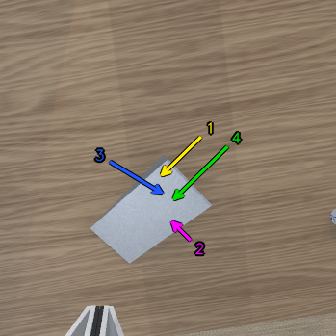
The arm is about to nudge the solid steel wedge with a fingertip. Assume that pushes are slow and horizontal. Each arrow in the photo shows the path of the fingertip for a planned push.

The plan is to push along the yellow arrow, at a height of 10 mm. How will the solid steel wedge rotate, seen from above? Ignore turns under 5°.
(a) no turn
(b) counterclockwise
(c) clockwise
b
